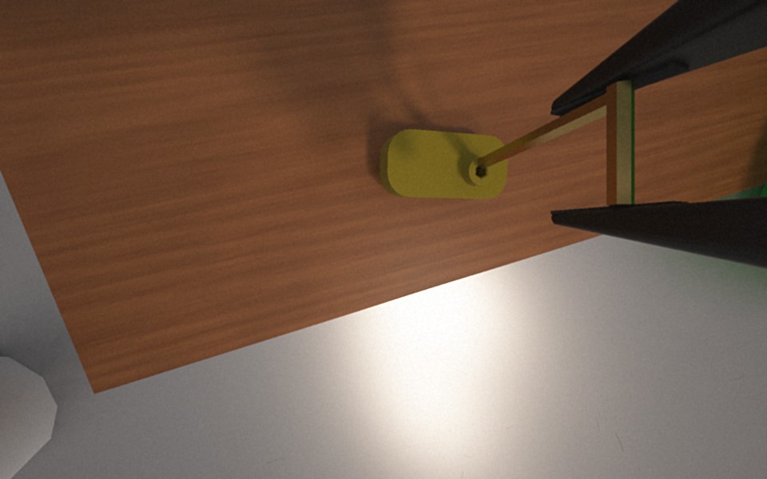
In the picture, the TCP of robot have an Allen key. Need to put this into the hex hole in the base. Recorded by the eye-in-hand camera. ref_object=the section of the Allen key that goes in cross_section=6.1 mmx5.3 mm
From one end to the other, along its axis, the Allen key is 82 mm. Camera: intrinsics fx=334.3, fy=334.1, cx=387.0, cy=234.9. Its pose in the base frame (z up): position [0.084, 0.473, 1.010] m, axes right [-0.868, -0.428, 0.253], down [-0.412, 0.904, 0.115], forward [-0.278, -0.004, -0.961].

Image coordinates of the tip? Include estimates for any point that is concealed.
(482, 163)
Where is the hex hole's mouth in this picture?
(481, 171)
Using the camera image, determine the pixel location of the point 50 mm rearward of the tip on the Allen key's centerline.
(548, 131)
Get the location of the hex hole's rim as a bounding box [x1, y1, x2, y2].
[476, 164, 487, 177]
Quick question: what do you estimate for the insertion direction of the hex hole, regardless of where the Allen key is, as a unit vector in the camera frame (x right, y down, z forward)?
[-0.25, -0.12, 0.96]
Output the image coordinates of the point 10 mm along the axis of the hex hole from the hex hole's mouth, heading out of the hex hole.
(492, 169)
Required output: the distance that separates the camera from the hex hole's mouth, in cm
17.4 cm
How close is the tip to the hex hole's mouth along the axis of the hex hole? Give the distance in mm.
1.4 mm
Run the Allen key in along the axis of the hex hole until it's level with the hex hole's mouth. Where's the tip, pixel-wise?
(481, 163)
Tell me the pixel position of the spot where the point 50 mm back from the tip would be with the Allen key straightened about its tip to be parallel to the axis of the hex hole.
(559, 149)
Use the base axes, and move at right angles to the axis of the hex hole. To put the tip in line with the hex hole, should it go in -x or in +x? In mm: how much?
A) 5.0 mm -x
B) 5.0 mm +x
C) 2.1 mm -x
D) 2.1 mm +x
C
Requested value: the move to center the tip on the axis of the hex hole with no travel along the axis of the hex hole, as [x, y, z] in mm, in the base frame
[-2.1, 3.2, 0.0]
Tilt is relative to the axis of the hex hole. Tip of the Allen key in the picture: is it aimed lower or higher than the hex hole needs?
lower
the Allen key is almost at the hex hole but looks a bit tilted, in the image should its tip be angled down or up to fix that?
its tip should be angled up.
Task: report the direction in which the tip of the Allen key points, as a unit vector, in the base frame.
[-0.13, 0.07, -0.99]
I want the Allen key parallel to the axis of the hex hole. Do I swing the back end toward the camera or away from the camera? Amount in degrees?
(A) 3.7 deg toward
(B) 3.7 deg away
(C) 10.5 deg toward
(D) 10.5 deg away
B
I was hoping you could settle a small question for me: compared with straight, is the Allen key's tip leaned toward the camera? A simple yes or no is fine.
No
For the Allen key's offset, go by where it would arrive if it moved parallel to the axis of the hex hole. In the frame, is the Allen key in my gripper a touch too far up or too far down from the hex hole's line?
up
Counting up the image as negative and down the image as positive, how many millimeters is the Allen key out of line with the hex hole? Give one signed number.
-3.8 mm
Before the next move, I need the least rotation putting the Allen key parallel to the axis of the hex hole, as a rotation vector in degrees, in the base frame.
[-4, -7, 0]
